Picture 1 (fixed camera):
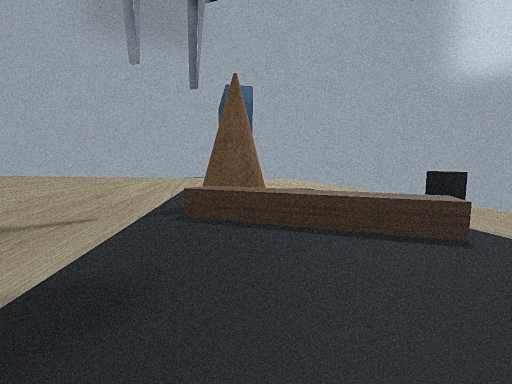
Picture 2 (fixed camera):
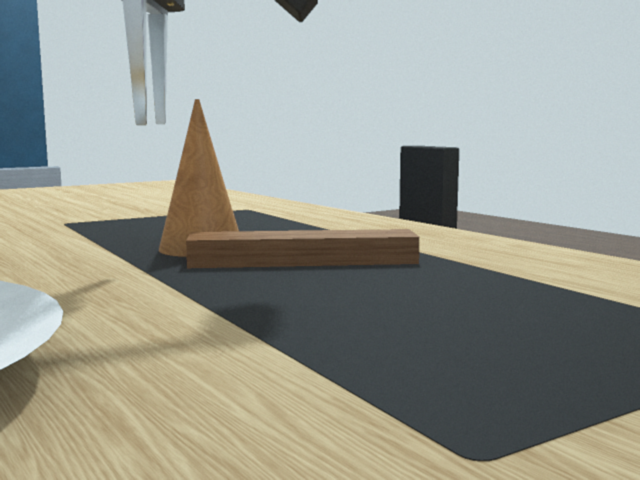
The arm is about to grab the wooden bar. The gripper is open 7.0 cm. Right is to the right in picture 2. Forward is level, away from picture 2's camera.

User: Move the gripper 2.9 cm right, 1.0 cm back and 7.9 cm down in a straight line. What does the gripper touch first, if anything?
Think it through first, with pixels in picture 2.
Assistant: Path of the gripper's tip: [151, 125] to [188, 223]
Height above the table: 11.5 cm to 3.7 cm
Nothing is in the way.
Answer: Nothing
